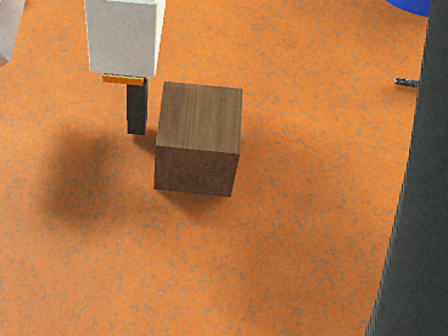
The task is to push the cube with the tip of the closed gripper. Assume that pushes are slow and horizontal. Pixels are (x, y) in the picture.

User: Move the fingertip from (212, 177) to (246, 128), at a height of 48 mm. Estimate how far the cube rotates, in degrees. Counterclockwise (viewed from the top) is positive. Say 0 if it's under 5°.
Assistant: 39
